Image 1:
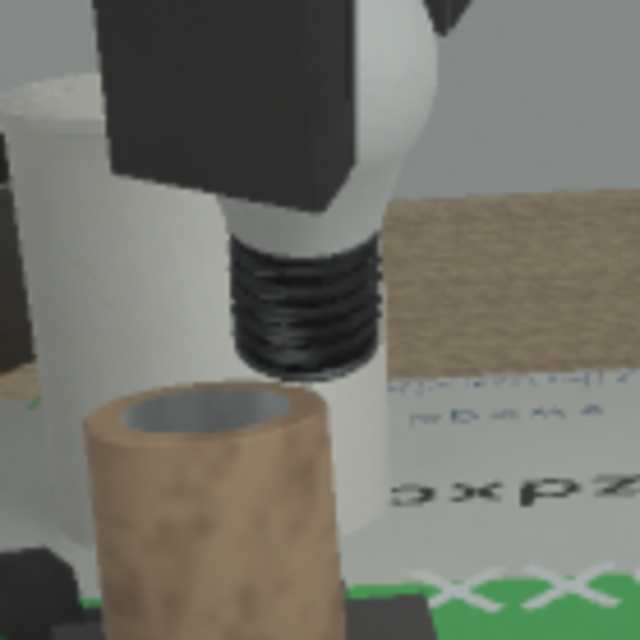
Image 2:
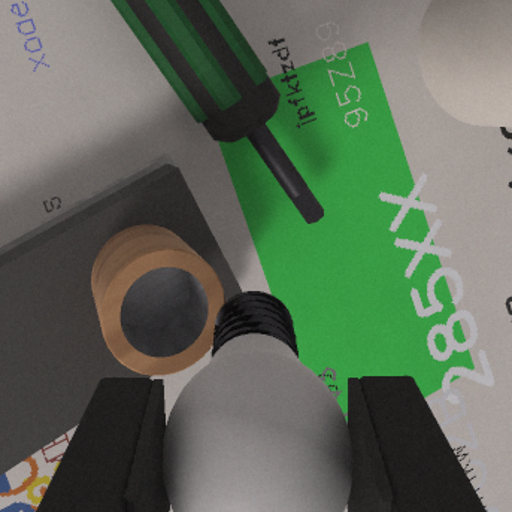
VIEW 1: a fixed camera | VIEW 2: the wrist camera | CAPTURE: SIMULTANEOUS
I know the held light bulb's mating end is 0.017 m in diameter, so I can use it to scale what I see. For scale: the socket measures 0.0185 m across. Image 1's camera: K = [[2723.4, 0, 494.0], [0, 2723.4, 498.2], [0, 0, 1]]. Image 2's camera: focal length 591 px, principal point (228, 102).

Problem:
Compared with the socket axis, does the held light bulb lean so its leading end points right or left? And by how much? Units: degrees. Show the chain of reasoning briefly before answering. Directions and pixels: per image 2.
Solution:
Leading end at (254, 325)
30 mm back along its center line: (256, 426)
If it were straight, that would be at (314, 386)
The difference has a component of 54.2 px left
At about 5.82 px/mm, that's 54.2 / 5.82 = 9.3 mm
Its back end leans asin(9.3 / 30) = 18° that way, so its leading end points right
Answer: Right, 18°
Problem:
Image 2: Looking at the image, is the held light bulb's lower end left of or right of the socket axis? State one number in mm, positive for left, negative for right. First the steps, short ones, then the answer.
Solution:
Leading end at (254, 325), socket at (165, 311)
Gap along the axis ≈ 3.0 mm
Pushed straight in, it lands at (249, 321)
Its miss has a component of 84.6 px right
Scale that way ≈ 4.6 px/mm
Offset = 84.6 / 4.6 = 18.4 mm
Answer: -18.4
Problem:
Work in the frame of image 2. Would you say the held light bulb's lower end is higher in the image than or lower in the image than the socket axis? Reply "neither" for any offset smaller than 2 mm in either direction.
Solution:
Lower
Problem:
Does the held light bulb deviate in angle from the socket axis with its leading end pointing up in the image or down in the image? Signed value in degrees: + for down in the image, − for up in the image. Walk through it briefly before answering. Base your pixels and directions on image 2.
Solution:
Leading end at (254, 325)
30 mm back along its center line: (256, 426)
If it were straight, that would be at (314, 386)
The difference has a component of 38.2 px down in the image
At about 6.29 px/mm, that's 38.2 / 6.29 = 6.1 mm
Its back end leans asin(6.1 / 30) = 12° that way, so its leading end points up in the image
Answer: -12
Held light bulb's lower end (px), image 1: (306, 343)
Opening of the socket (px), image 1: (205, 410)
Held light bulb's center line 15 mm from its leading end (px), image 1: (304, 230)
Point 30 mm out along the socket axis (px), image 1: (180, 131)
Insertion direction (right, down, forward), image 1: [0.06, 0.96, 0.29]
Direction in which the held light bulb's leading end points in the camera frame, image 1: [-0.02, 0.79, 0.62]
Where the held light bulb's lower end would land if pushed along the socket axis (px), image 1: (308, 369)
